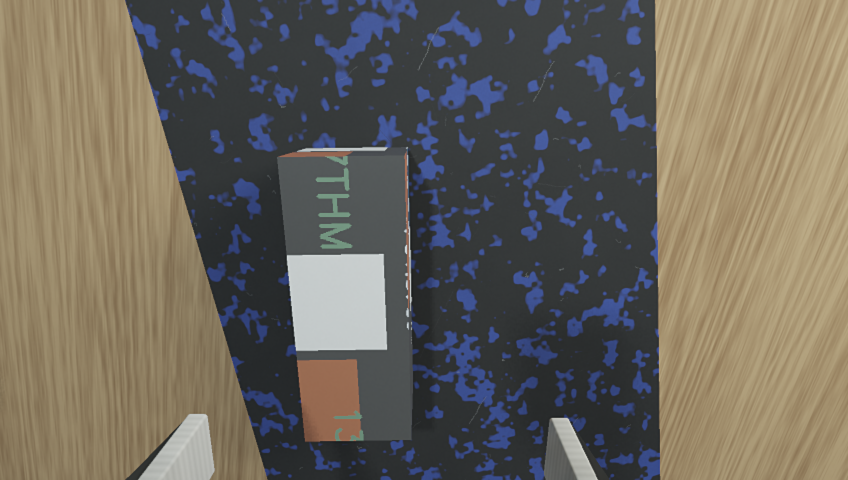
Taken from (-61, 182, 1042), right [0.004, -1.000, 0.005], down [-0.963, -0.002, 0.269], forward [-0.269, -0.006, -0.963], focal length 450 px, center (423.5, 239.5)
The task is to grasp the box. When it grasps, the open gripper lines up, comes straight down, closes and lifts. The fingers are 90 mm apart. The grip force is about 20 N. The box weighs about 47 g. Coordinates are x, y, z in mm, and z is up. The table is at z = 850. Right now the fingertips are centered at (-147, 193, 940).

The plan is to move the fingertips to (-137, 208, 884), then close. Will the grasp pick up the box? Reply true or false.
true

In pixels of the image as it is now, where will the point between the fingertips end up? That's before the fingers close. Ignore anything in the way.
(352, 320)

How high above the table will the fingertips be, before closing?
34 mm

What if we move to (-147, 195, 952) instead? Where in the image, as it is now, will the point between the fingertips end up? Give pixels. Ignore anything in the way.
(369, 479)

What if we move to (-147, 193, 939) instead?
(379, 441)

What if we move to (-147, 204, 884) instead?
(364, 342)

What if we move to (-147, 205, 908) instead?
(352, 377)

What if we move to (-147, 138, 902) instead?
(545, 367)
